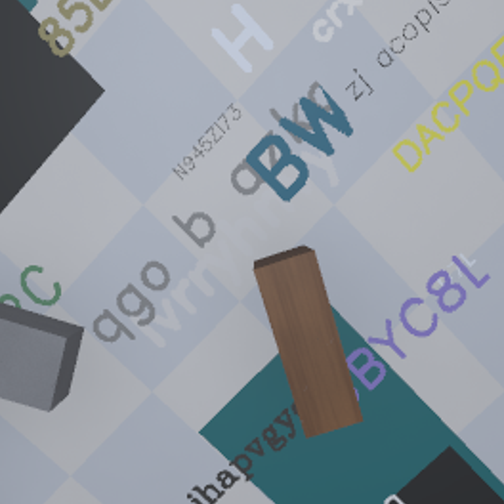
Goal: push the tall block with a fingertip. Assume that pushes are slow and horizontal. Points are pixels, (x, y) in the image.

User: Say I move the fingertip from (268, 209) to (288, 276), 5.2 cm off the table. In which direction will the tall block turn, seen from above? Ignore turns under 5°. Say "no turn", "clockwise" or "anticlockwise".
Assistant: no turn
